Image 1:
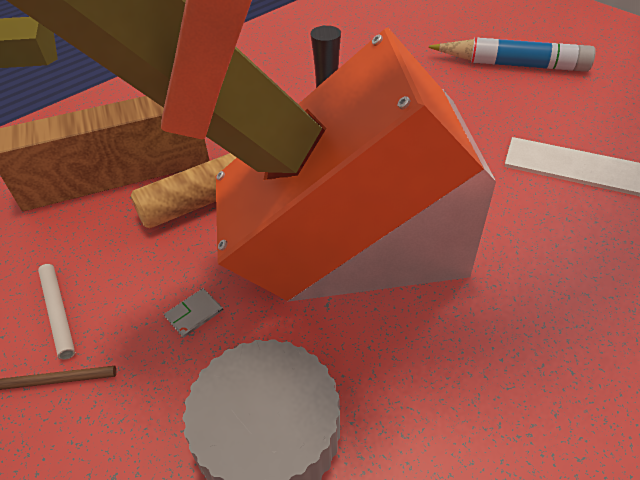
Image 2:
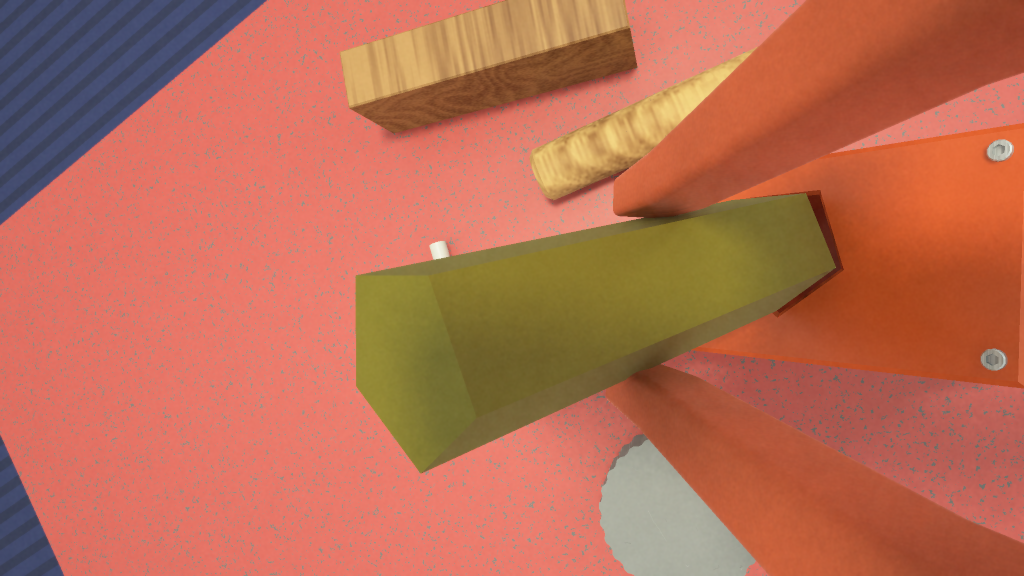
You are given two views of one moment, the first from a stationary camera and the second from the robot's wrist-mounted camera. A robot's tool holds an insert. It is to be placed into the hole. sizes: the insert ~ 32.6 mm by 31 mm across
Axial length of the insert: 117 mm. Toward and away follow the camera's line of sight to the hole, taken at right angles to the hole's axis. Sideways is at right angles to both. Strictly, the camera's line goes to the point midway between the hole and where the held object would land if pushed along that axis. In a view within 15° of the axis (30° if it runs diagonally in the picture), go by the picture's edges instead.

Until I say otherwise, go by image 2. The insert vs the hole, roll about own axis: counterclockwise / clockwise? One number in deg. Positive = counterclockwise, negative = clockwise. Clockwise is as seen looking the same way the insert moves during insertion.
-1
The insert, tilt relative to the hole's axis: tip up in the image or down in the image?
up
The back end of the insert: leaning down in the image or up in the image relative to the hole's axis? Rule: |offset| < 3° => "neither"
down
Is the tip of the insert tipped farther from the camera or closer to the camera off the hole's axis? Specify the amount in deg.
8° farther
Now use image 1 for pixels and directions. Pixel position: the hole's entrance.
x=292, y=146
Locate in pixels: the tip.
x=286, y=141
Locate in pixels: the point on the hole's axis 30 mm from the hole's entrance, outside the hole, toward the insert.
x=237, y=103
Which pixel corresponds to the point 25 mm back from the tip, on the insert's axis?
x=246, y=109
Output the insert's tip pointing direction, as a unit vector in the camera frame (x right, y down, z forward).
[0.53, 0.32, 0.79]
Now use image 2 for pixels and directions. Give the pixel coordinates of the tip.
x=771, y=248
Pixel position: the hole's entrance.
x=779, y=249
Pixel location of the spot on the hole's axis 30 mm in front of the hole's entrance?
x=709, y=241
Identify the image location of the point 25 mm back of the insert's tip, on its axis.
x=723, y=263
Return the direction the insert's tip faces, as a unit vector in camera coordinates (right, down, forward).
[0.73, -0.19, 0.65]
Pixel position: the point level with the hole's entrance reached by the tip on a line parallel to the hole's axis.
x=779, y=249
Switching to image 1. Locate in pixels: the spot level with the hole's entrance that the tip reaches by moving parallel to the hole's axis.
x=292, y=146
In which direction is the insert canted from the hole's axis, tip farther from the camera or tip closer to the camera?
farther
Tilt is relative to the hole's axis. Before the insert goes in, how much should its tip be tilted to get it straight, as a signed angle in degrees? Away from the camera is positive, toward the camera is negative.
-14°
